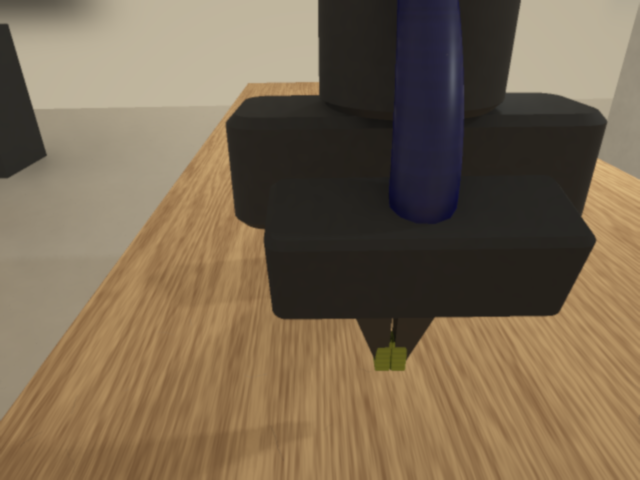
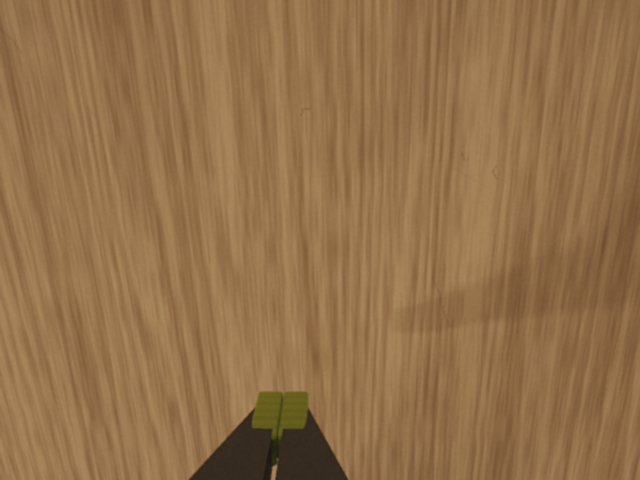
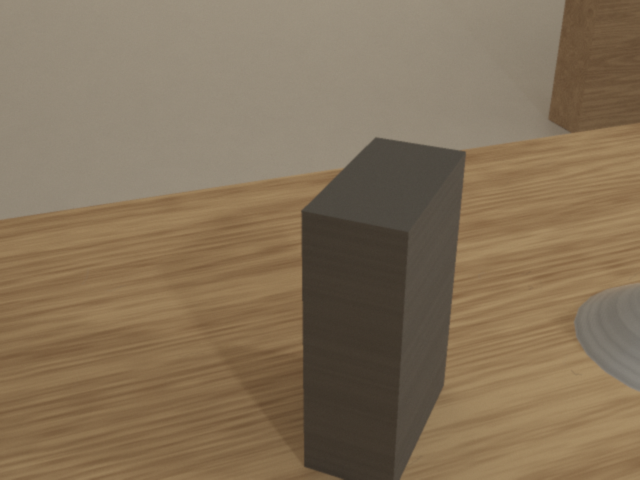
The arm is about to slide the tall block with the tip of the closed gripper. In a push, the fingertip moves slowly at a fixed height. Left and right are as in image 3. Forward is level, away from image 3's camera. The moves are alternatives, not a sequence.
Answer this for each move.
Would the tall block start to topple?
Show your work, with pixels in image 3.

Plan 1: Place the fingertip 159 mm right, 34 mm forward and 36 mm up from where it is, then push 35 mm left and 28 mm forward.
Center of mass: (383, 311)
Path: (522, 277) to (370, 223)
The push is 66 mm up, and the edge of the base is 14 mm past the center of mass.
Tipping takes table friction over about 0.2, and most tables have more.
Answer: Yes.

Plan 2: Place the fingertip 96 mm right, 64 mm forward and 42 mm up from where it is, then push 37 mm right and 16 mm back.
Center of mass: (383, 311)
Path: (267, 201) to (409, 229)
The push is 72 mm up, and the edge of the base is 14 mm past the center of mass.
Tipping takes table friction over about 0.2, and most tables have more.
Answer: Yes.
